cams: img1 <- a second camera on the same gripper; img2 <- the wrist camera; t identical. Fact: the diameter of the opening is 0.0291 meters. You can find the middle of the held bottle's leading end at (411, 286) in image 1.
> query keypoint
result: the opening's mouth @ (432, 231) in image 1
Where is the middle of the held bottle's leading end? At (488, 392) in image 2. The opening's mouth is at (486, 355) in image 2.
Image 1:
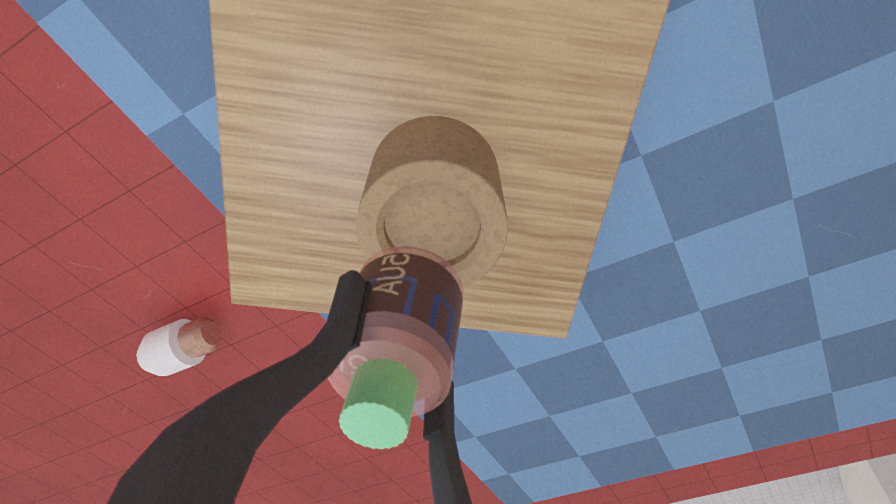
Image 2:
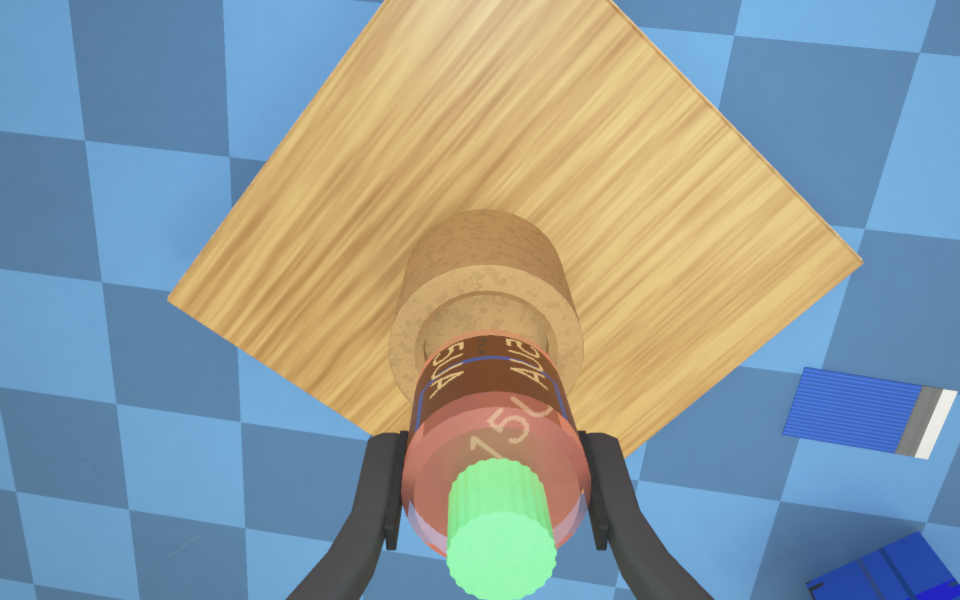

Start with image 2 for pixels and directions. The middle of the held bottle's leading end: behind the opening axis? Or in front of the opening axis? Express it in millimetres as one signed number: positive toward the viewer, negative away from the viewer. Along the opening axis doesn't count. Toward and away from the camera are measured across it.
+6
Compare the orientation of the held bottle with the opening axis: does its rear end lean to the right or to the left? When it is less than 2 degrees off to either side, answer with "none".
none
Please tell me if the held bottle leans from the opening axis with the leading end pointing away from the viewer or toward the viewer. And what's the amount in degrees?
away, 7 degrees
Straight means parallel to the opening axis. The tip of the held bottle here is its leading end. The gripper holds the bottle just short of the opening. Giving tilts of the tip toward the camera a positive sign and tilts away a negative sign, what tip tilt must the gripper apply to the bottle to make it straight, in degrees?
+7°
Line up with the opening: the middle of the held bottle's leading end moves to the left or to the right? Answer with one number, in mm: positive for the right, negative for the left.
0
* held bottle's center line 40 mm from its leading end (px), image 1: (379, 403)
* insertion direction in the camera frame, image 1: [0.00, -0.52, 0.85]
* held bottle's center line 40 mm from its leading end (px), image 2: (499, 527)
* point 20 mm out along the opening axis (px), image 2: (487, 406)
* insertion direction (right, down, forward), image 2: [0.00, -0.44, 0.90]
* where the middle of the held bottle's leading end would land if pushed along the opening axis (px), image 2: (486, 333)
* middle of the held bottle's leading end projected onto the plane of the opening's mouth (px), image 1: (415, 240)
